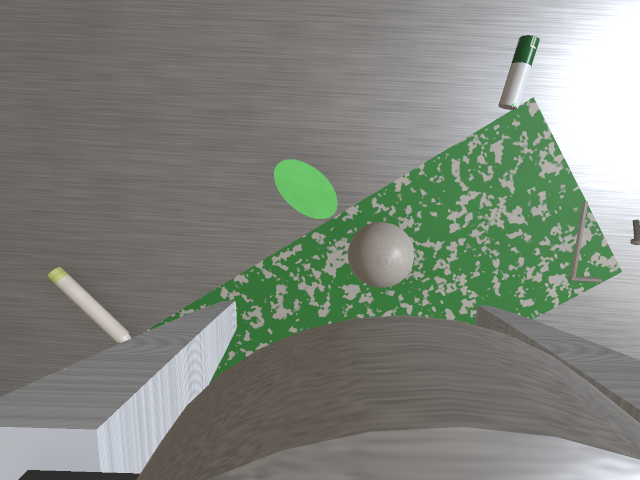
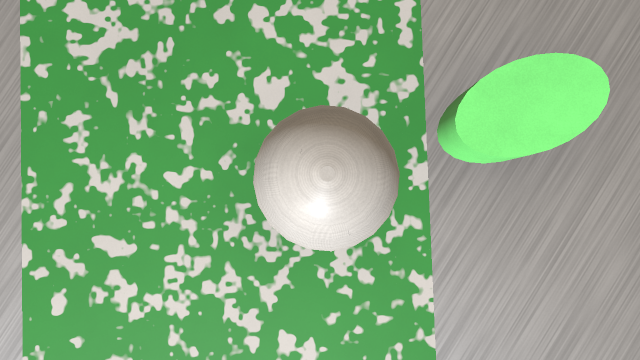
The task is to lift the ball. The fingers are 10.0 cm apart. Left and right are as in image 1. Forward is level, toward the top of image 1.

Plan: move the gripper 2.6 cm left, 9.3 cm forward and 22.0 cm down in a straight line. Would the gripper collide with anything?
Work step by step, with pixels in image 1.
Path of the gripper's tip: (354, 316) to (315, 137)
Height above the table: 25.9 cm to 4.0 cm
Nothing is in the way.
Answer: No.
